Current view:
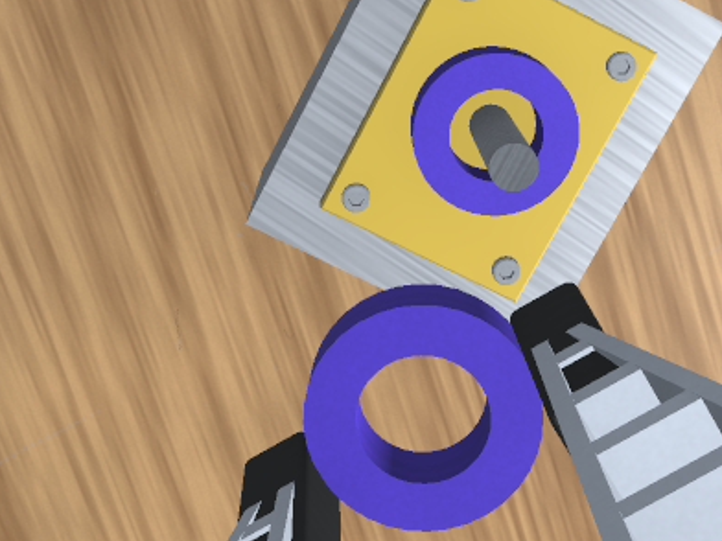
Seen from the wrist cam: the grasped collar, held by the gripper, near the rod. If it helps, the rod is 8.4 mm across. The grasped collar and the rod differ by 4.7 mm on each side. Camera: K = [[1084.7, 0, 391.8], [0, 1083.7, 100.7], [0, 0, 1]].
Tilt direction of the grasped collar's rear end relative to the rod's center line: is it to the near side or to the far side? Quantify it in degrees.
Near side, 3.6°
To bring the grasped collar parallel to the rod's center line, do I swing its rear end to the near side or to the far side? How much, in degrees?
Far side, 3.6°
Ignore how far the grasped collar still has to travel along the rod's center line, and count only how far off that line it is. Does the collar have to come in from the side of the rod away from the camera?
Yes
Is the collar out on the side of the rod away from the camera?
Yes
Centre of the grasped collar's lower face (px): (422, 392)
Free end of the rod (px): (514, 167)
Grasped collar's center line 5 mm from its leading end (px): (422, 407)
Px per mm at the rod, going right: 6.0
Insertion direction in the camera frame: [-0.03, -0.20, 0.98]
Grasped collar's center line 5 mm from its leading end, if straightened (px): (424, 409)
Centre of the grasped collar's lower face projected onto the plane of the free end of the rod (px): (409, 297)
